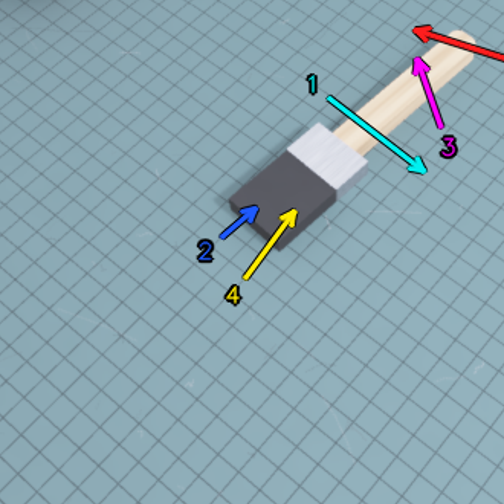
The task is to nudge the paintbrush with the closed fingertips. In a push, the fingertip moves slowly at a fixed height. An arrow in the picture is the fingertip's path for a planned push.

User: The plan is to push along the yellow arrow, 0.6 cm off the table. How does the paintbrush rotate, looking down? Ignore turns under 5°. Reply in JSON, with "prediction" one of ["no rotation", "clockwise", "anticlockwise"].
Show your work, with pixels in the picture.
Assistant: The push goes from (245, 277) to (294, 212).
In the picture, it goes mostly up.
The center of mass is at (348, 143).
The push's line passes through the center of mass.
Pushing up, through the center of mass, slides it with almost no turn.
Answer: {"prediction": "no rotation"}
